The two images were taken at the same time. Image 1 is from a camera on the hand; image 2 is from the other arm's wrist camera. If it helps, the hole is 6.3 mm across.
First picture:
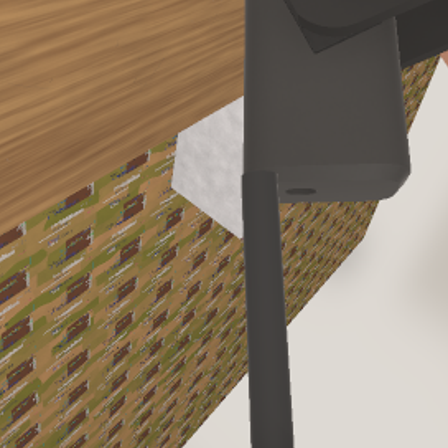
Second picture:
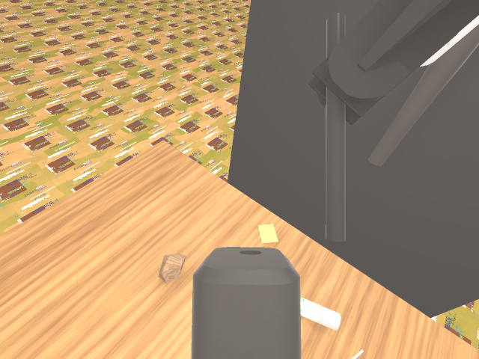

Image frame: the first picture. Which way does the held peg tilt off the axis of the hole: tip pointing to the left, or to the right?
Left

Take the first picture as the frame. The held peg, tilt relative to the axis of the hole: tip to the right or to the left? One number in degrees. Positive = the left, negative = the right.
3

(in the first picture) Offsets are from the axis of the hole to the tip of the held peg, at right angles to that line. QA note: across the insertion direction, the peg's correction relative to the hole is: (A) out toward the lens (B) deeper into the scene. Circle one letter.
B

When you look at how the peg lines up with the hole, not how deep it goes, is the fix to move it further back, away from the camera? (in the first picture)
Yes

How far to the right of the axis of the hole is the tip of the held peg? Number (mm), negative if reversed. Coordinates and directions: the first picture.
-7

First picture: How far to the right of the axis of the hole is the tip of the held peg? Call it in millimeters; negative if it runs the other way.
-7
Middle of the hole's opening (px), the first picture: (300, 191)
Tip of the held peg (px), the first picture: (259, 175)
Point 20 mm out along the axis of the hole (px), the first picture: (303, 297)
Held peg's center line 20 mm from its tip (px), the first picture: (265, 312)
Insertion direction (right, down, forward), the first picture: [-0.01, -0.93, 0.37]
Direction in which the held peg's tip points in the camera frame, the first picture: [-0.06, -0.92, 0.39]
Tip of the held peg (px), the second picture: (335, 239)
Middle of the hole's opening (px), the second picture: (250, 252)
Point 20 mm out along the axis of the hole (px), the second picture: (250, 183)
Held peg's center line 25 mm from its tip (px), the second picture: (335, 159)
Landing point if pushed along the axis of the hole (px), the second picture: (335, 249)
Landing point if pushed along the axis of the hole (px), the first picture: (259, 156)
